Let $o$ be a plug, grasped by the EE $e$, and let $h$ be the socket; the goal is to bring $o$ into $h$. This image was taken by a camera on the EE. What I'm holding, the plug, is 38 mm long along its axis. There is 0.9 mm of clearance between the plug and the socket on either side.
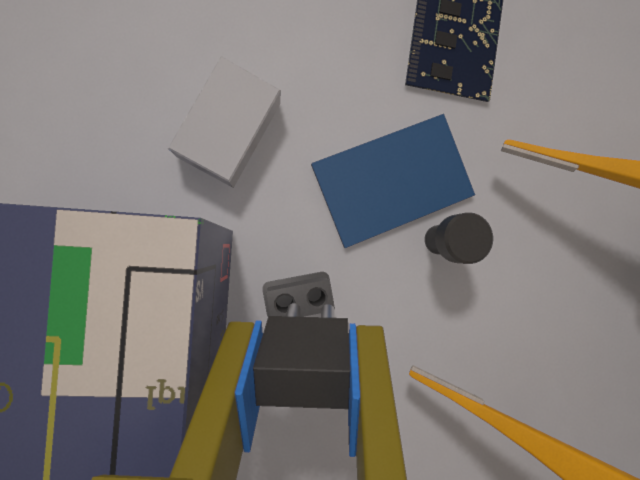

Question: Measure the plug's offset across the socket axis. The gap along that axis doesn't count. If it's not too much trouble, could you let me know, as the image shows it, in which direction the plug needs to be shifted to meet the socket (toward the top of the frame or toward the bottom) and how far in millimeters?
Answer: Toward the top of the frame, 2.5 mm
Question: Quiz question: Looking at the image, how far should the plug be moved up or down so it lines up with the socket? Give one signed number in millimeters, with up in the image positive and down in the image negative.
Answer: +2.5 mm
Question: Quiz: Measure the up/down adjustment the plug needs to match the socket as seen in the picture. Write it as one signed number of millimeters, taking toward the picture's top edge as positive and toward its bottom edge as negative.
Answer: +2.5 mm
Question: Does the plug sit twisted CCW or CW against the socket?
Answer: It sits twisted 10° CW.
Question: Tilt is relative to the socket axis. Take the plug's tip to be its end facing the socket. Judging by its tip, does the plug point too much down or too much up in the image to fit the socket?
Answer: up
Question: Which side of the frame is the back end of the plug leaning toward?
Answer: Left
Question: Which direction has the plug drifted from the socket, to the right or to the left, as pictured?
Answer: It has drifted to the right.
